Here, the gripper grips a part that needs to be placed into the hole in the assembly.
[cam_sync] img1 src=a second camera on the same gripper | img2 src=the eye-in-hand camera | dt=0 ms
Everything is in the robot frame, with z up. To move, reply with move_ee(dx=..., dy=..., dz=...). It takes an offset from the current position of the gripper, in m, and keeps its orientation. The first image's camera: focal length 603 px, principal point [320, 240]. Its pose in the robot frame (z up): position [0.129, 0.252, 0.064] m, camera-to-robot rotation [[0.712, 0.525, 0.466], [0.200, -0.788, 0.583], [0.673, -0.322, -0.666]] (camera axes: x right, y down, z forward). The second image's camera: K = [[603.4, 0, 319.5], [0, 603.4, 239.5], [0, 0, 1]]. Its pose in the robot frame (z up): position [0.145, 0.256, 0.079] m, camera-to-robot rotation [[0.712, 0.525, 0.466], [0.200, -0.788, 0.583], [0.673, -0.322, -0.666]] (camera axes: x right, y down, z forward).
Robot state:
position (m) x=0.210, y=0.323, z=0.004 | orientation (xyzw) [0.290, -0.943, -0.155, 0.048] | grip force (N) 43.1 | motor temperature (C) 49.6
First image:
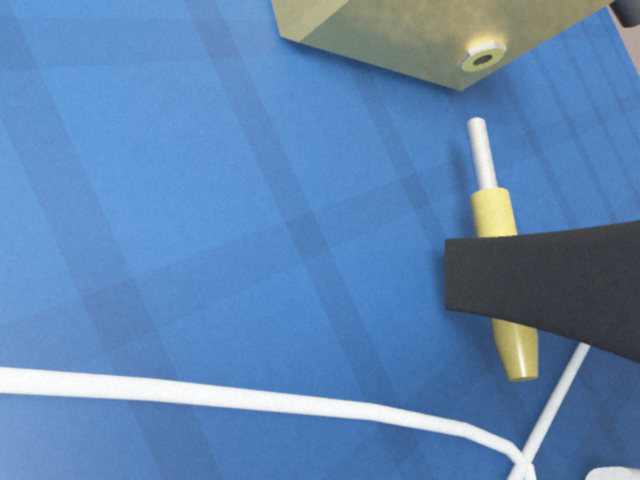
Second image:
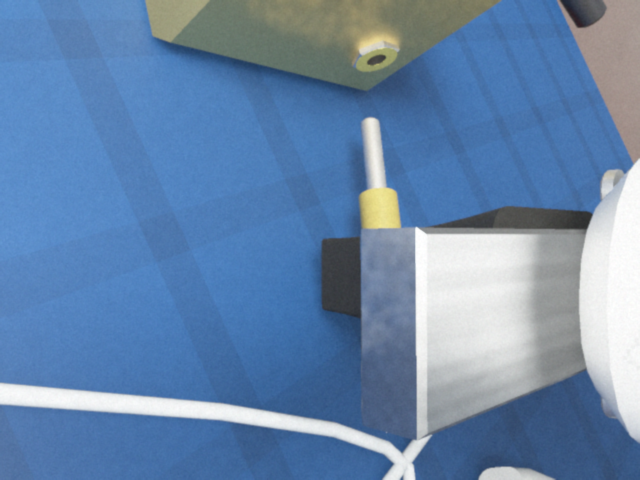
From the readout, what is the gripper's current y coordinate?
0.323 m
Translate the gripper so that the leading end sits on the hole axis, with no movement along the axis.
move_ee(dx=0.000, dy=0.000, dz=0.006)
